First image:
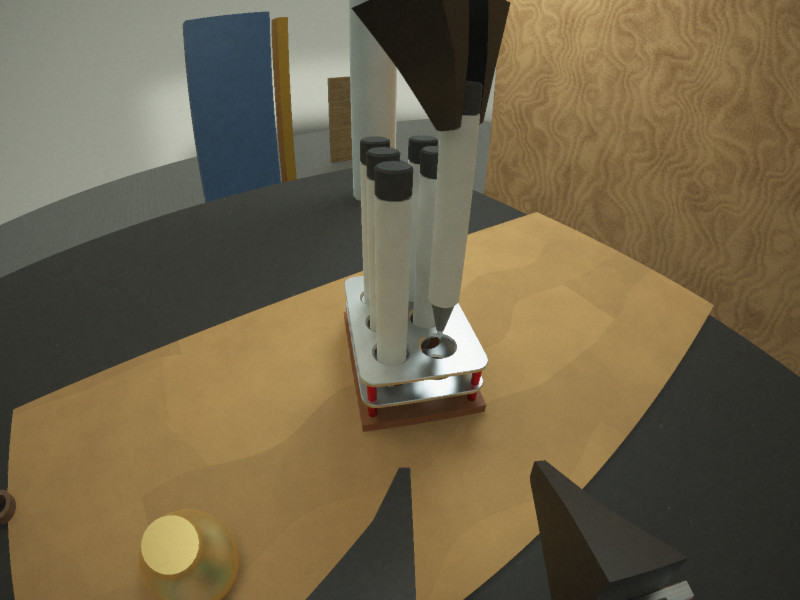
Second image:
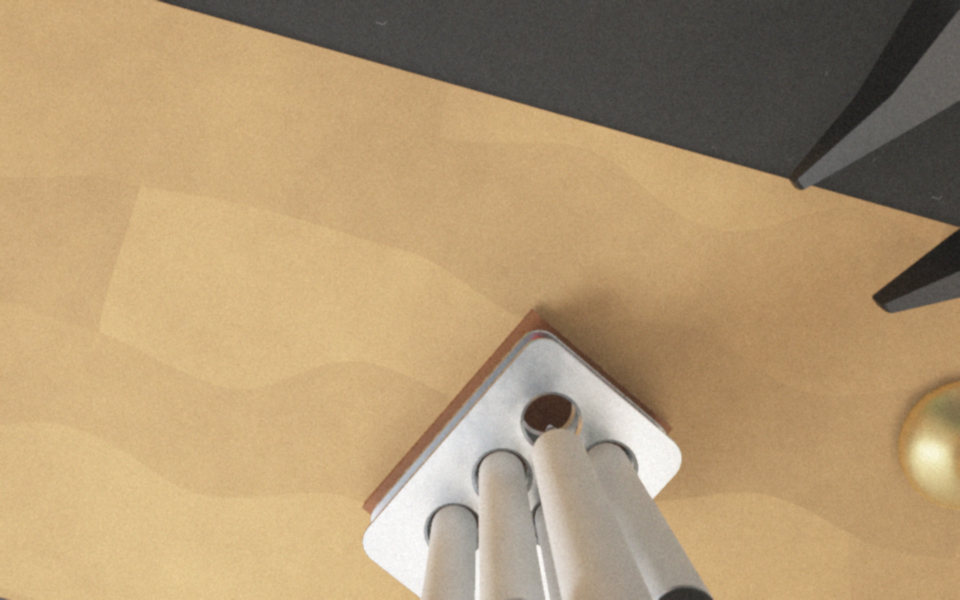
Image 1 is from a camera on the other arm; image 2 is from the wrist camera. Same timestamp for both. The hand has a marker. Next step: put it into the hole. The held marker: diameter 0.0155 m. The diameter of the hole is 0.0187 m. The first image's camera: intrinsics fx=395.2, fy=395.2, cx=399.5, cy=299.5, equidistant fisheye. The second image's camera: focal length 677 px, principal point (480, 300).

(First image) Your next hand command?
It's lined up and straight, so guide it straight in.
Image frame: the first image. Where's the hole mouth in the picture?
(438, 345)
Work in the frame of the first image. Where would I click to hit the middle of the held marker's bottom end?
(439, 337)
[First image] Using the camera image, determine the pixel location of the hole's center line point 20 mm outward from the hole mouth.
(441, 316)
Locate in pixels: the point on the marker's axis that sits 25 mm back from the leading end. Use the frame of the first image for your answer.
(443, 299)
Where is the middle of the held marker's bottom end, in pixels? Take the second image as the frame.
(549, 427)
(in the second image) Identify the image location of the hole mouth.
(551, 422)
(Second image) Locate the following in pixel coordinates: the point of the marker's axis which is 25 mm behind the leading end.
(558, 453)
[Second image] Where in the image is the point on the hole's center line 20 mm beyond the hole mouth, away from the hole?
(558, 441)
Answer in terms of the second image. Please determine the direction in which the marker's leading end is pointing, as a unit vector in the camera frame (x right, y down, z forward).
[0.00, -0.12, 0.99]
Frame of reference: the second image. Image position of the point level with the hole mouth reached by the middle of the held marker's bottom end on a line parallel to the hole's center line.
(548, 423)
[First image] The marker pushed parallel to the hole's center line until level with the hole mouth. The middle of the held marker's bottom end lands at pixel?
(438, 344)
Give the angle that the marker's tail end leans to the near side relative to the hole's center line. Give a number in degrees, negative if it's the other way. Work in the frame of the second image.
0
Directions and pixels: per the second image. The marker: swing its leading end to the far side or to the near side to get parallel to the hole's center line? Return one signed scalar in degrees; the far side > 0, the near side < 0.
0
